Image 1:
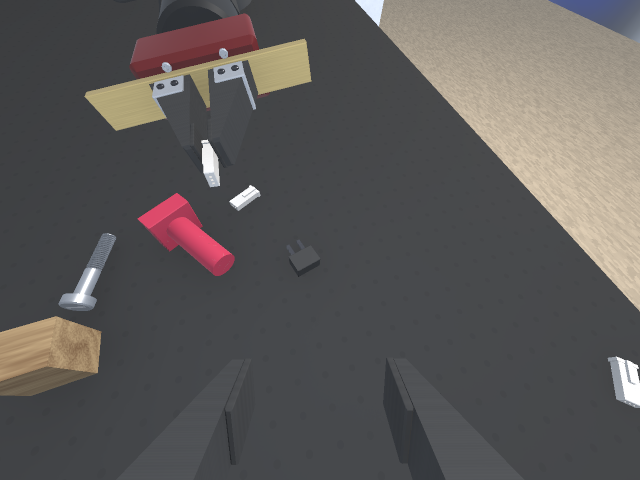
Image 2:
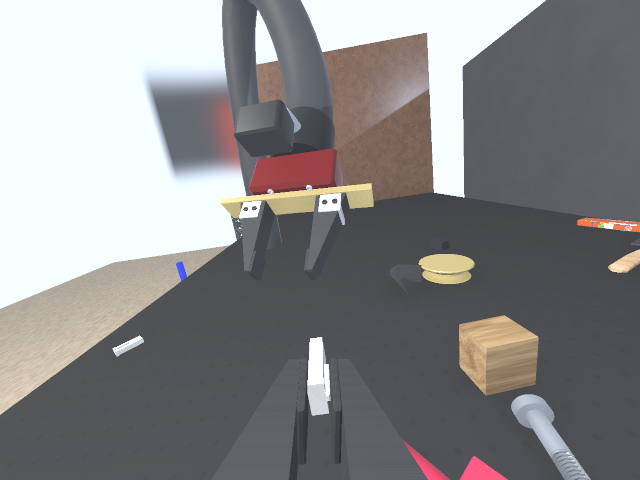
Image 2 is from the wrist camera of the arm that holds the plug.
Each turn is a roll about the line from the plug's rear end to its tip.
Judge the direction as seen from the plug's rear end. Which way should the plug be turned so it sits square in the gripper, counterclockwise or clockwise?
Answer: clockwise

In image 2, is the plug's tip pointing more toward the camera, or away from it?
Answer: away

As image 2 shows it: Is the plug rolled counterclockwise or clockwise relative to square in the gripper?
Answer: counterclockwise

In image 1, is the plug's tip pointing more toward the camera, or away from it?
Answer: toward
